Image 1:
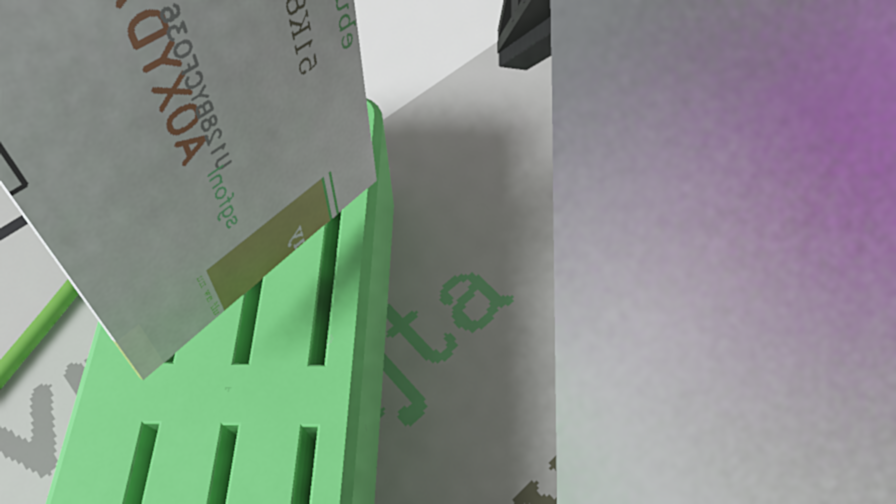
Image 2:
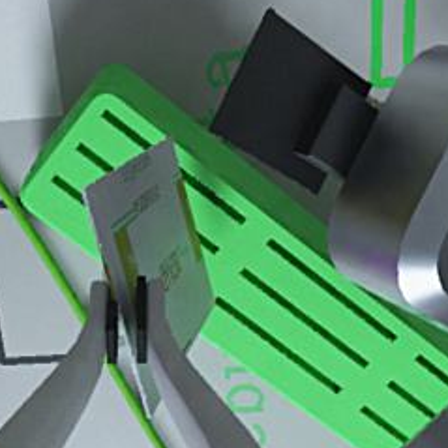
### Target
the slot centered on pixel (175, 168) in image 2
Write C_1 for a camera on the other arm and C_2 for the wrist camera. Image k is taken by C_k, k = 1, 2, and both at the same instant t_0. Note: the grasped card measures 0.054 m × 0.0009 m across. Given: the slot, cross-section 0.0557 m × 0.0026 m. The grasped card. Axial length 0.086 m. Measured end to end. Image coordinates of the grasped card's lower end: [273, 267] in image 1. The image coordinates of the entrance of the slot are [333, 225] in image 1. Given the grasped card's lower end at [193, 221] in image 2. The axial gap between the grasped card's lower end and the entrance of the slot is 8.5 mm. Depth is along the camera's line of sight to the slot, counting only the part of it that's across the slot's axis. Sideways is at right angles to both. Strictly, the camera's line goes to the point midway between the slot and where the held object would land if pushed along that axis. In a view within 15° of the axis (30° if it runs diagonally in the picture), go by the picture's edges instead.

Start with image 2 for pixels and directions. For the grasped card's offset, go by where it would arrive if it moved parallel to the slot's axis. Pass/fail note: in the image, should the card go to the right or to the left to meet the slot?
To the left
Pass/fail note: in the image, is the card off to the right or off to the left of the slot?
Off to the right
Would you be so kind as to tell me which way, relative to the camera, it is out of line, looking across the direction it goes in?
Away from the camera
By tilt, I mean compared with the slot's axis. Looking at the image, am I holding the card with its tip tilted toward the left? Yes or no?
No
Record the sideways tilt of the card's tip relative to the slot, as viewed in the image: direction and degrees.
Right, 11°
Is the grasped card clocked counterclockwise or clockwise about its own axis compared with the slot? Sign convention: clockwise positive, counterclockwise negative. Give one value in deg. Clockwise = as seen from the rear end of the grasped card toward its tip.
35
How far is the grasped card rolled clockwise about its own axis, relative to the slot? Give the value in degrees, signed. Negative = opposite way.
35
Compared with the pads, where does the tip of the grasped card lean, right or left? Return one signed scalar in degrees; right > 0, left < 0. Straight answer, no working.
14
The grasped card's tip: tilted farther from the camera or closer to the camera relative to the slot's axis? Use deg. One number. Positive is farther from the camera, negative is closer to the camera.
7
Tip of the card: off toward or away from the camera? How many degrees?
Away, 7°
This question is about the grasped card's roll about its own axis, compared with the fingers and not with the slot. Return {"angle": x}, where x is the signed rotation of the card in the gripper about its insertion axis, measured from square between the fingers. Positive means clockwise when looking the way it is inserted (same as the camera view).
{"angle": -14}
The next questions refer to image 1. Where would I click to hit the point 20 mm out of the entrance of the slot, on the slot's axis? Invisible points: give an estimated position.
[314, 164]
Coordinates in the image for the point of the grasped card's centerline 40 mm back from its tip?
[205, 62]
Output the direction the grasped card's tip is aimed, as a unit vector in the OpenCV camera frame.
[0.01, 0.66, 0.75]
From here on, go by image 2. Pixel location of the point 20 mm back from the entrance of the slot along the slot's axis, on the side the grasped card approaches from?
[173, 188]
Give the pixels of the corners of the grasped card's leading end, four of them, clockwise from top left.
[170, 140], [173, 139], [215, 299], [212, 299]
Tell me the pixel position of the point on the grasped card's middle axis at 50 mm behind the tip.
[155, 264]
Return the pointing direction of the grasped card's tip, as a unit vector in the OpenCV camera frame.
[0.24, -0.30, 0.92]
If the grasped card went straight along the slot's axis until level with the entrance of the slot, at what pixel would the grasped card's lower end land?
[193, 211]
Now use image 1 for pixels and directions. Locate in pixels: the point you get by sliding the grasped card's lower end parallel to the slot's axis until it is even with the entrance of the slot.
[284, 287]
